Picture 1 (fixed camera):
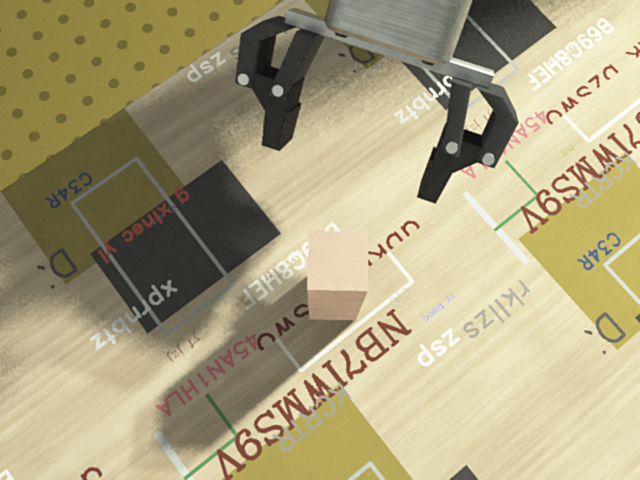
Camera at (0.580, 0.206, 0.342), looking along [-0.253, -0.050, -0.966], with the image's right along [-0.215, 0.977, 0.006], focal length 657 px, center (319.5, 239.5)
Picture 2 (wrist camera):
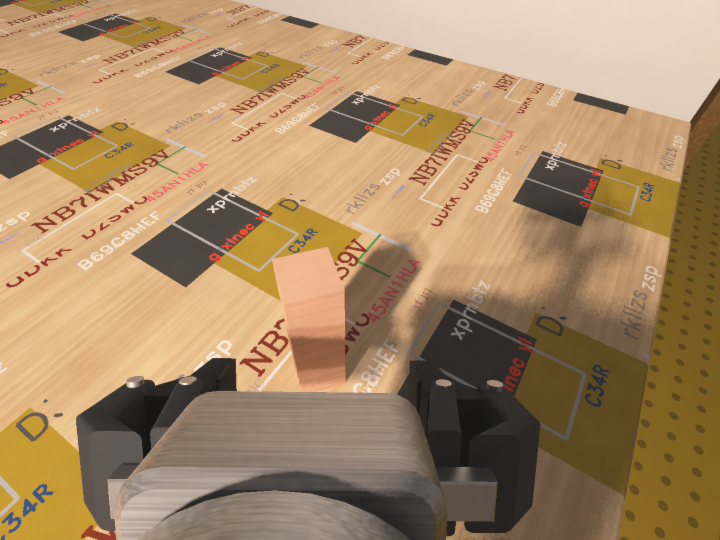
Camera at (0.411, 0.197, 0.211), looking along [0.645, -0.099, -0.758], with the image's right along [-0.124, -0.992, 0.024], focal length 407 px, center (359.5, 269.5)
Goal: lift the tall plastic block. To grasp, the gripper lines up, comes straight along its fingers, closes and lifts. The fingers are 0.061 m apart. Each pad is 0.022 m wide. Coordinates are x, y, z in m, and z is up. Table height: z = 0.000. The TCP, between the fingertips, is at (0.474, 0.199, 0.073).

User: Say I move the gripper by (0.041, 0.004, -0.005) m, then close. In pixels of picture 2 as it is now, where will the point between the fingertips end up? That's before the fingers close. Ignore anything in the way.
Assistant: (307, 304)

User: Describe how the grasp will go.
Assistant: It's held firmly, and lifts cleanly.

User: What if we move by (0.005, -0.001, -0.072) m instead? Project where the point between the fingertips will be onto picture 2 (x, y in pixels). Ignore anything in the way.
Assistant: (330, 441)

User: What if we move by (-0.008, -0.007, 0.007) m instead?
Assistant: (345, 401)

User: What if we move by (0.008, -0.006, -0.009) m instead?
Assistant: (339, 376)

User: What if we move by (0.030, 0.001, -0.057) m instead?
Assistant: (321, 381)

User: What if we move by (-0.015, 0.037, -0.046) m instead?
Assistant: (240, 479)

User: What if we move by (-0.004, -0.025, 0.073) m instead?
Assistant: (423, 250)

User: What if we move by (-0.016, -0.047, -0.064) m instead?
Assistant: (433, 470)

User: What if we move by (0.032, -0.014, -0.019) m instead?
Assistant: (351, 334)
